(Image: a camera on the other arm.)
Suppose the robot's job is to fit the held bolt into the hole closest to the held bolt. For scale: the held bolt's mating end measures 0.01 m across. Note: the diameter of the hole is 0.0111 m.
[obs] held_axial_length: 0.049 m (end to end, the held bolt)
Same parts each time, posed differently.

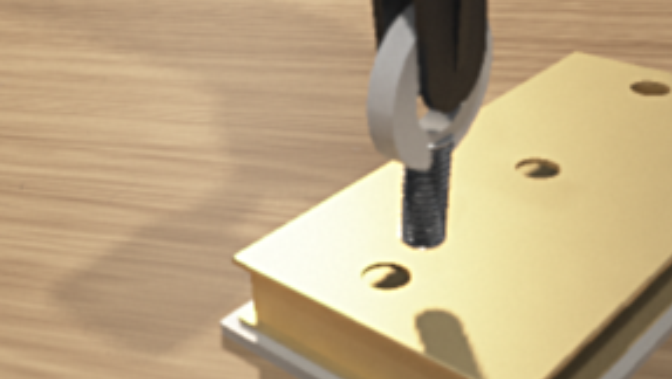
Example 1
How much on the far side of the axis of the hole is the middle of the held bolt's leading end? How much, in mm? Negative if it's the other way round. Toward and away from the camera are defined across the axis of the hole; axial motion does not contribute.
0
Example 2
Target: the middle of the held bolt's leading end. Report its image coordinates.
(422, 239)
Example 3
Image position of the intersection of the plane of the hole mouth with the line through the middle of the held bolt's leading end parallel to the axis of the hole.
(420, 278)

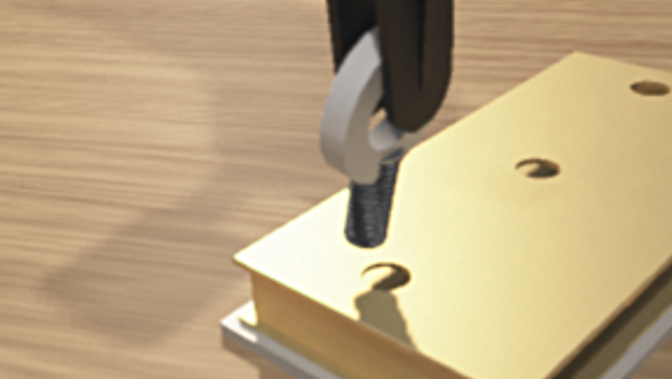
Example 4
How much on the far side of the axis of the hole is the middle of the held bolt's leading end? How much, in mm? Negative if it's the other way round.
4
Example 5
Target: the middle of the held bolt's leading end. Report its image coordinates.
(364, 236)
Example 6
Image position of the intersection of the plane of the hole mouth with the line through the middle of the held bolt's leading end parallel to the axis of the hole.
(364, 265)

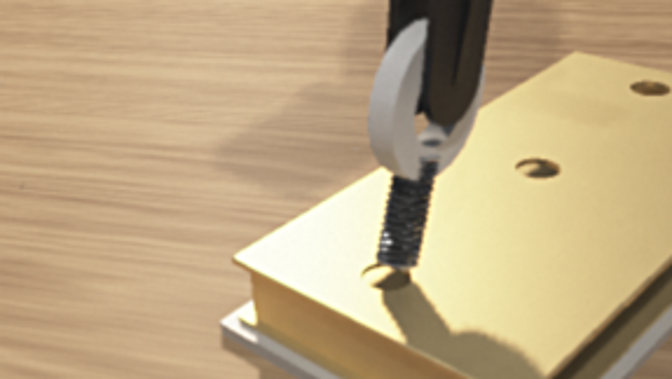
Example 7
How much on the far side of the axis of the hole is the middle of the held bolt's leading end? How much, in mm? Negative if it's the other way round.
-1
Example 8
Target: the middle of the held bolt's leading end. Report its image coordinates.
(396, 262)
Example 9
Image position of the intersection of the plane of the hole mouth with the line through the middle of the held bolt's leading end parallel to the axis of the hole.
(395, 278)

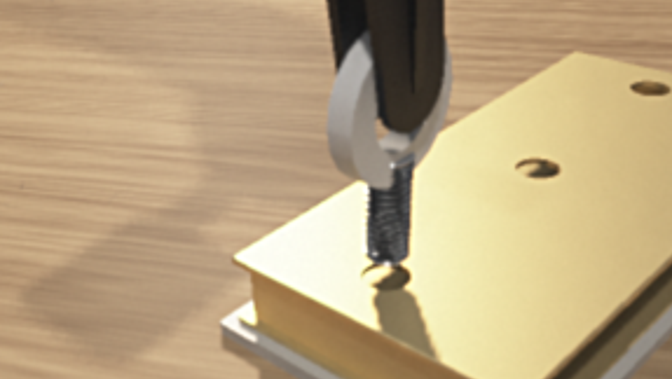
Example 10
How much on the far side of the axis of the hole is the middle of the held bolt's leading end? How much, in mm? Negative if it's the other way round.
0
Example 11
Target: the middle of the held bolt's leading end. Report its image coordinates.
(387, 254)
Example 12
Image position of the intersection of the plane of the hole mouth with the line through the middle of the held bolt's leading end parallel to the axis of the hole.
(386, 275)

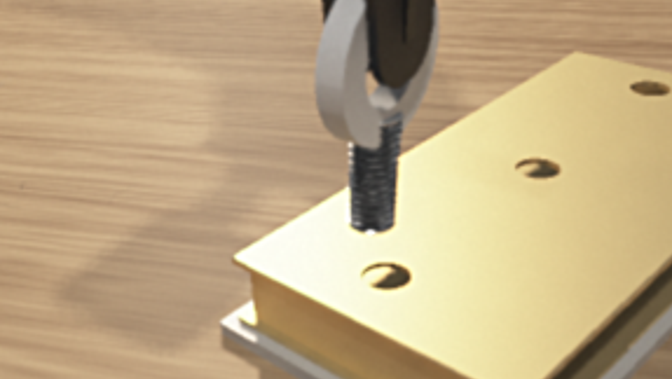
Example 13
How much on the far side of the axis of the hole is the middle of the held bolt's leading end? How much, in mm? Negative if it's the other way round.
-5
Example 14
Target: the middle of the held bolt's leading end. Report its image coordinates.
(371, 224)
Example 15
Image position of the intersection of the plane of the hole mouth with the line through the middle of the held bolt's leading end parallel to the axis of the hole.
(370, 289)

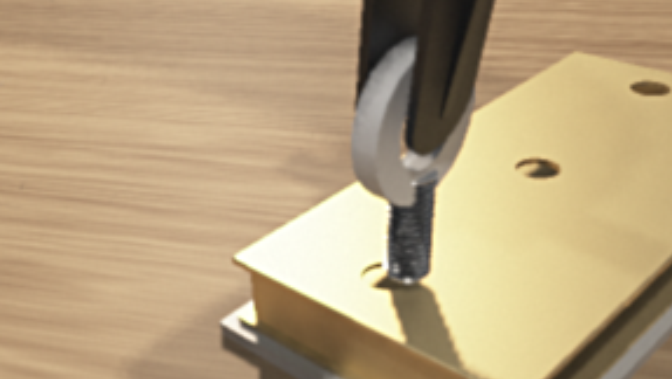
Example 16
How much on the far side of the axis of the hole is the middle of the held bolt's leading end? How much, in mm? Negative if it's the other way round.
-2
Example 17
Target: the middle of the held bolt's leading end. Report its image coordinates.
(407, 270)
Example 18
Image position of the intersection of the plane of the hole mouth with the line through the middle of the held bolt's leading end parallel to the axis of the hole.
(407, 281)

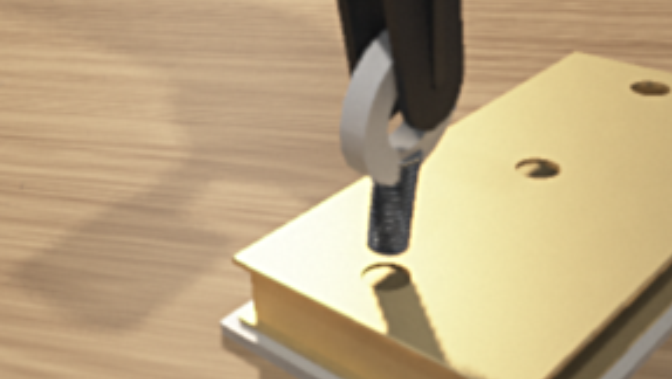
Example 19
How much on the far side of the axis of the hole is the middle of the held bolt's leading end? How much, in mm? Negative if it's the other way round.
4
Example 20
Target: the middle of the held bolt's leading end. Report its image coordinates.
(387, 245)
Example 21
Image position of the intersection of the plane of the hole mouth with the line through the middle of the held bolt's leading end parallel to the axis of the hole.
(386, 265)
